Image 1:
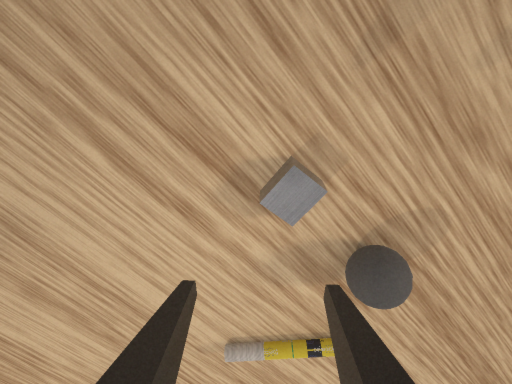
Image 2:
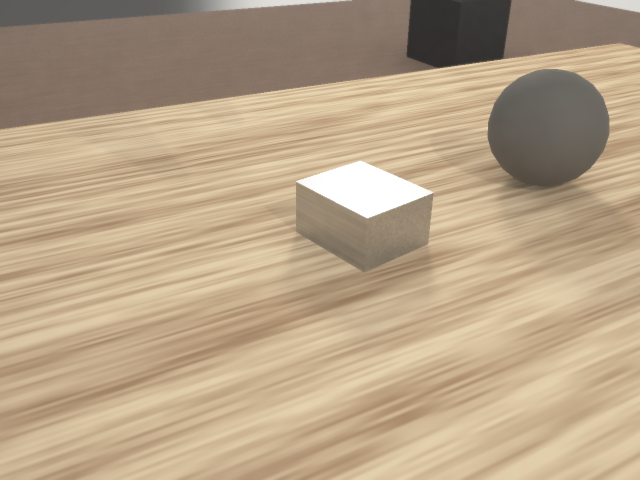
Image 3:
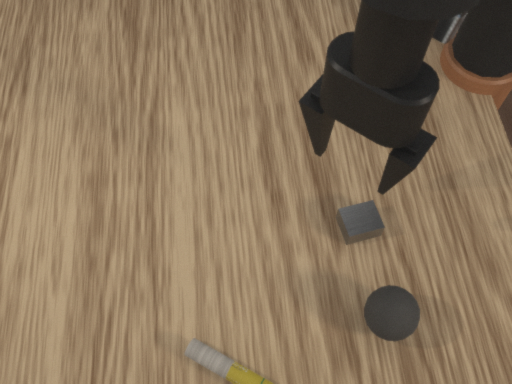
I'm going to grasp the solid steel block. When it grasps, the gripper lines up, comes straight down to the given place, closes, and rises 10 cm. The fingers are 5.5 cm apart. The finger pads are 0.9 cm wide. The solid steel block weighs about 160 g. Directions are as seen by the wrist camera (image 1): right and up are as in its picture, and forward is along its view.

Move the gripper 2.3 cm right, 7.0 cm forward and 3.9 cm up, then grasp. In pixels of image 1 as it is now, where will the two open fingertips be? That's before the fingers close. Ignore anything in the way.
(252, 194) and (331, 196)

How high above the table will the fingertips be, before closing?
1.3 cm

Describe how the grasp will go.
It's held firmly, and lifts cleanly.

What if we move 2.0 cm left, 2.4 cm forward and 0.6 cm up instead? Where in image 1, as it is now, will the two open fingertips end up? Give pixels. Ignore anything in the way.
(168, 258) and (273, 261)

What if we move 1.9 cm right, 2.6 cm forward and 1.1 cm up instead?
(244, 248) and (348, 251)

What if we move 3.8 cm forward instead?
(211, 262) and (306, 265)

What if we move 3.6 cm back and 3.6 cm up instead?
(167, 208) and (357, 212)

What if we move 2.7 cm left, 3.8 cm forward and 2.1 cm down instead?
(163, 299) and (259, 302)

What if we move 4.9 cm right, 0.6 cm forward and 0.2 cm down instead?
(306, 285) and (429, 289)

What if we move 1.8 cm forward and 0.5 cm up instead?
(204, 263) and (314, 266)
